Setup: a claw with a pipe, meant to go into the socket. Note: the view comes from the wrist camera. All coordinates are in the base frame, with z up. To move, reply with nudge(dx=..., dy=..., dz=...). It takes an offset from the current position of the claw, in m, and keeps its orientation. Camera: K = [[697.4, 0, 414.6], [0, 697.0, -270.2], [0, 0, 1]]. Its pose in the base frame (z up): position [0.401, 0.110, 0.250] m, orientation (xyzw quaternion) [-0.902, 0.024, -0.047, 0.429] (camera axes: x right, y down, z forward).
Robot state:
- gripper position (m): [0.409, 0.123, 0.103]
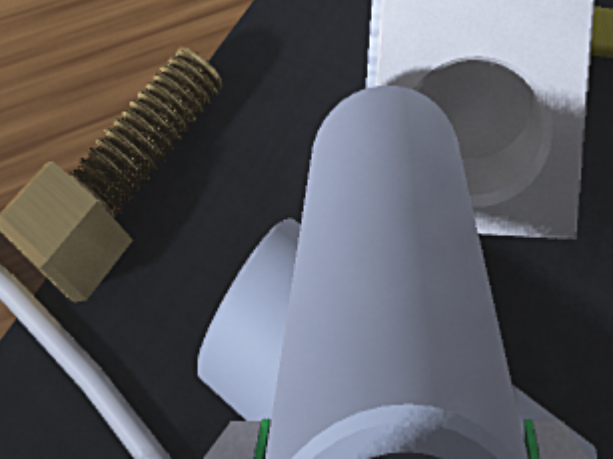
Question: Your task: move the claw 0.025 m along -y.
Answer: nudge(dx=0.000, dy=-0.025, dz=0.000)
